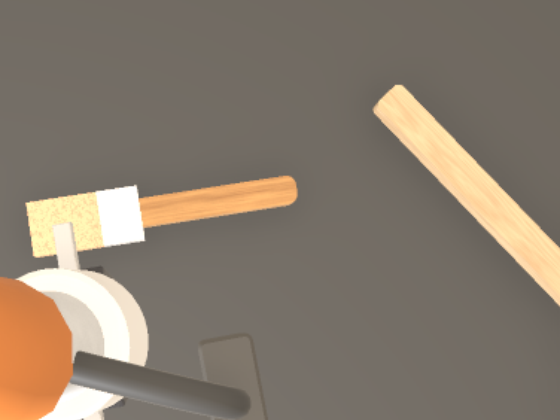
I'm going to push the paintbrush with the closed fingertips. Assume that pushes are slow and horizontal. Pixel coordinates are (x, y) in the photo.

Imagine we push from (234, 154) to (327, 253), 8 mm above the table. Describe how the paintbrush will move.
It slides, and turns clockwise by about 20° (seen from above).
